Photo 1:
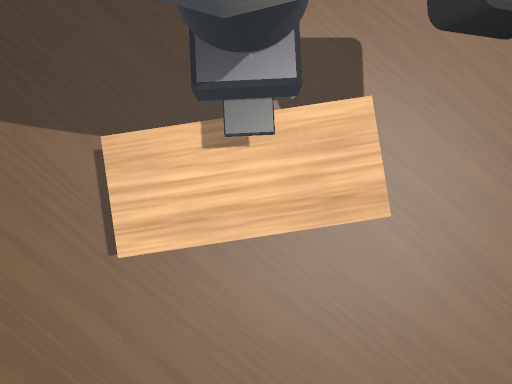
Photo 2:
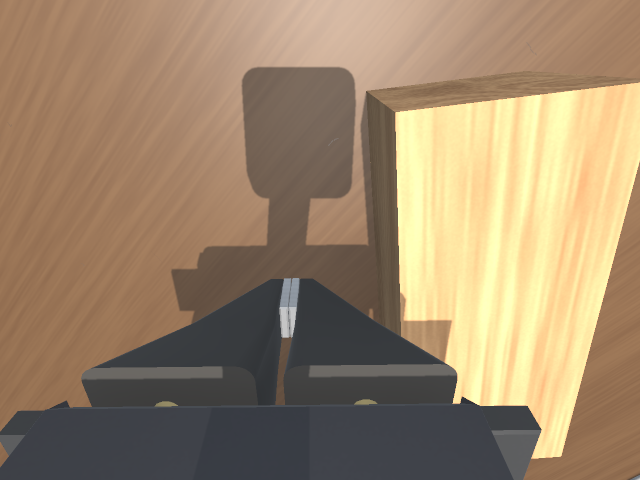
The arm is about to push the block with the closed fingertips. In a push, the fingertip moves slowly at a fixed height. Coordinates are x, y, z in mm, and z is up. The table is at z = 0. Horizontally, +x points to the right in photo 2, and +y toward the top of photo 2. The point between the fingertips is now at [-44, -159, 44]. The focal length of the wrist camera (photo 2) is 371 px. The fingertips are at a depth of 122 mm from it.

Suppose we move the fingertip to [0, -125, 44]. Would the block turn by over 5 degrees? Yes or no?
Yes

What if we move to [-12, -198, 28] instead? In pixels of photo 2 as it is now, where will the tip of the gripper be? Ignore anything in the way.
[375, 346]

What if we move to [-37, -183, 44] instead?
[312, 348]
